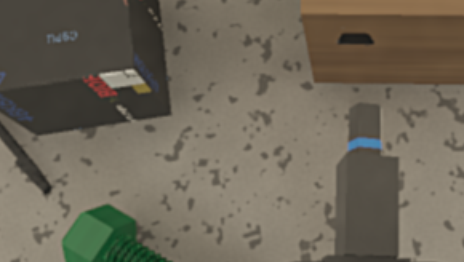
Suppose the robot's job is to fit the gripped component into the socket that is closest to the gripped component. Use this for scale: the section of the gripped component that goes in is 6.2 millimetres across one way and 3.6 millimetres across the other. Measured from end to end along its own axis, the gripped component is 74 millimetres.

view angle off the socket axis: 62.1°
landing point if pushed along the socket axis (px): [367, 34]
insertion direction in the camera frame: [0.01, -0.98, 0.21]
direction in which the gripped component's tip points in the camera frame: [0.01, -0.98, 0.21]
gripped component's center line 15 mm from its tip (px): [366, 187]
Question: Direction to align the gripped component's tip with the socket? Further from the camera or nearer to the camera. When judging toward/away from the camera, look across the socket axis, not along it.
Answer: further
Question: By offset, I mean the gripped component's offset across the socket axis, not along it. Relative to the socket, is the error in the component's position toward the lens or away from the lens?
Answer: Toward the lens
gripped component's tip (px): [367, 106]
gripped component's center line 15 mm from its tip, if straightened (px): [366, 187]
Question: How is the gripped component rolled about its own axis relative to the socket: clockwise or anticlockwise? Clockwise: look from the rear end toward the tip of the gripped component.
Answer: clockwise
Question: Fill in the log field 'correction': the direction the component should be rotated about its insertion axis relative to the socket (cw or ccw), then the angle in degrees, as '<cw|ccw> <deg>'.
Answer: ccw 14.9
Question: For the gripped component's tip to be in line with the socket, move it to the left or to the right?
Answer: left
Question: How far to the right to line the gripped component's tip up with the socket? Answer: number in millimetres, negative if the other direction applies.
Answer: -2.3
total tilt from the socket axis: 0.0°
